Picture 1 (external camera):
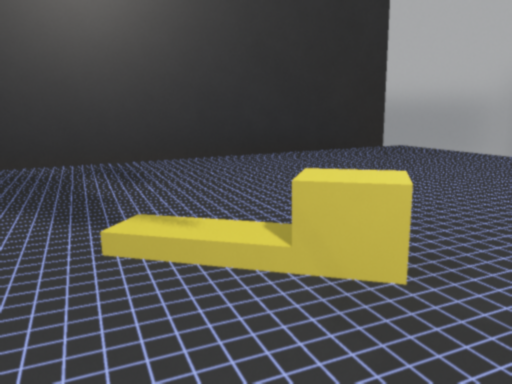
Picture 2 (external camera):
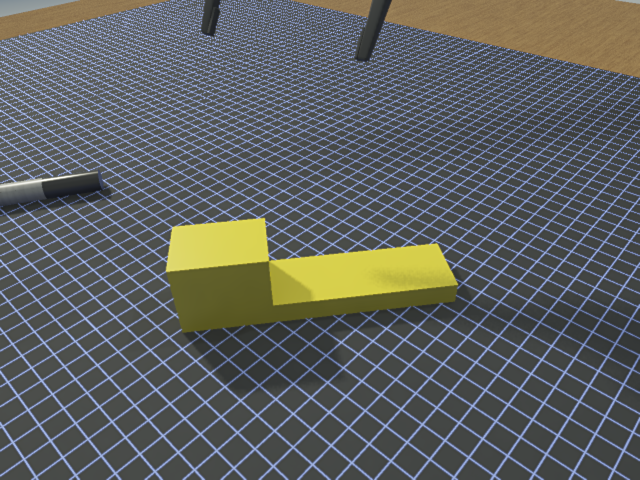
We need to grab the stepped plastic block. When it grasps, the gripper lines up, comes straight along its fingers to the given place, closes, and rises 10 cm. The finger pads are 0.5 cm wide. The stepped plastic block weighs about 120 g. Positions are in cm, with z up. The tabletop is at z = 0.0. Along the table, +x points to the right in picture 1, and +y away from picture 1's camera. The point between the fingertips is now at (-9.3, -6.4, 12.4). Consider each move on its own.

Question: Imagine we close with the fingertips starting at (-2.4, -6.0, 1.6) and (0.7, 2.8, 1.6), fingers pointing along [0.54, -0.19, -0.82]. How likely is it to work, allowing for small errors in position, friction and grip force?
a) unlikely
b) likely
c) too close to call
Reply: b

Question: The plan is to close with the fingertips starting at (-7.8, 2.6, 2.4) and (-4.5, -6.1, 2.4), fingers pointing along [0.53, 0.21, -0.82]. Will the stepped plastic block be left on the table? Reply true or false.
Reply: true

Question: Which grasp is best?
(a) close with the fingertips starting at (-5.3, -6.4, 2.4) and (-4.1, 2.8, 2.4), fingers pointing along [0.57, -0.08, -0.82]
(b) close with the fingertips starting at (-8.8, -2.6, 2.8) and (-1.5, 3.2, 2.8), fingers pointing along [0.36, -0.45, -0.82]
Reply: (a)

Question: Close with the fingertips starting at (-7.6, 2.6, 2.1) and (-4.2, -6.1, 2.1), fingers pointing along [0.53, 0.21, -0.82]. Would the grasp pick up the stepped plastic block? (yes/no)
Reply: no

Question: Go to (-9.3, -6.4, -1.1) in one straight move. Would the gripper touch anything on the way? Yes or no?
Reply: Yes

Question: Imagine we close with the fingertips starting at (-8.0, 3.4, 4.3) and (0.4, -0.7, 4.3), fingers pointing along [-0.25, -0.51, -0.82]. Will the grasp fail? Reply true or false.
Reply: true

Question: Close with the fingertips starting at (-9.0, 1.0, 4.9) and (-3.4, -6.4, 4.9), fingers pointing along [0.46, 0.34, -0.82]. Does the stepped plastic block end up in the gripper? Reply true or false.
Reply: false

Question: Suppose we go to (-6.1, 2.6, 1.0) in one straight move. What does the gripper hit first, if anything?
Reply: The stepped plastic block

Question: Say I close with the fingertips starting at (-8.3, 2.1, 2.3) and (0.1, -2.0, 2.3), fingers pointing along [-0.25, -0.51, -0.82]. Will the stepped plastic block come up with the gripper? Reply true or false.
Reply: true

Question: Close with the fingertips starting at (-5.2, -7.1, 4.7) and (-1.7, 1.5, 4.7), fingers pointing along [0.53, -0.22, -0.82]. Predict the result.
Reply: The fingers miss it, and close on air.

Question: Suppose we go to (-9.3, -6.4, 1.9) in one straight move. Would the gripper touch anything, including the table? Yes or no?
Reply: No

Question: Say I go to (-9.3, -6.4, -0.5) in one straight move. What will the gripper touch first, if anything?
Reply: The table
